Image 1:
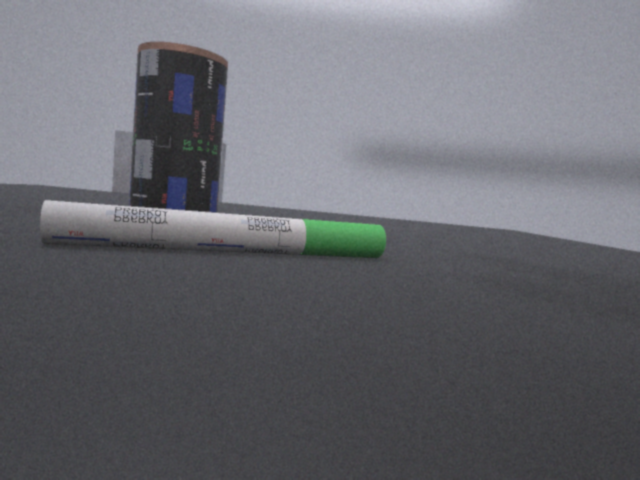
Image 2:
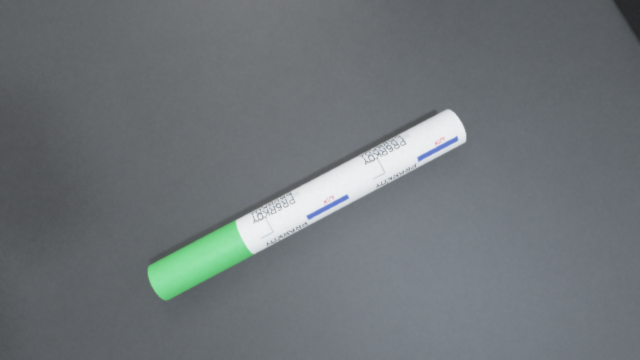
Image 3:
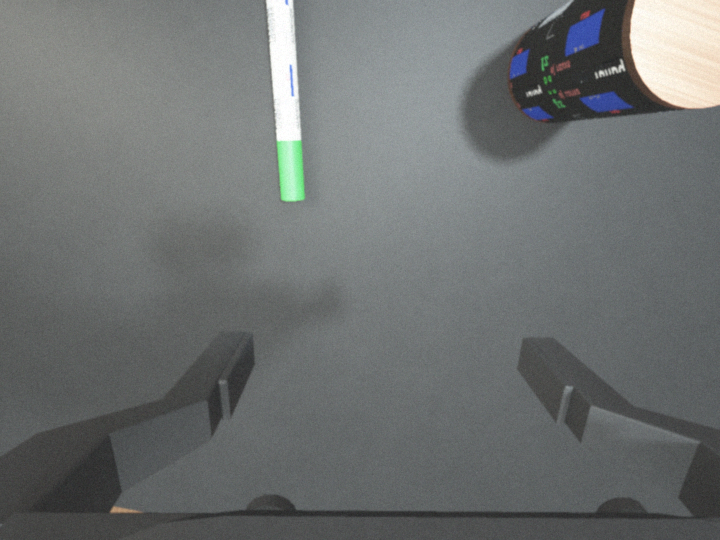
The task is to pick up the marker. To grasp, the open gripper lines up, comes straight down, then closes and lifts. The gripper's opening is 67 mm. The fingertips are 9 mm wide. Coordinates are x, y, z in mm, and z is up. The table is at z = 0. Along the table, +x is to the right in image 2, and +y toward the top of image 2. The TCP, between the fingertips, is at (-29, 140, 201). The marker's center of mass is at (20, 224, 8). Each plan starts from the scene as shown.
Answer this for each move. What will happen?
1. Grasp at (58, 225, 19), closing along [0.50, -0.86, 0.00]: The fingers miss it, and close on air.
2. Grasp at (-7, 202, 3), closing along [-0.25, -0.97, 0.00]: It's held firmly, and lifts cleanly.
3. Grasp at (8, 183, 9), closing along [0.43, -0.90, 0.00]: A finger hits the marker on the way in.
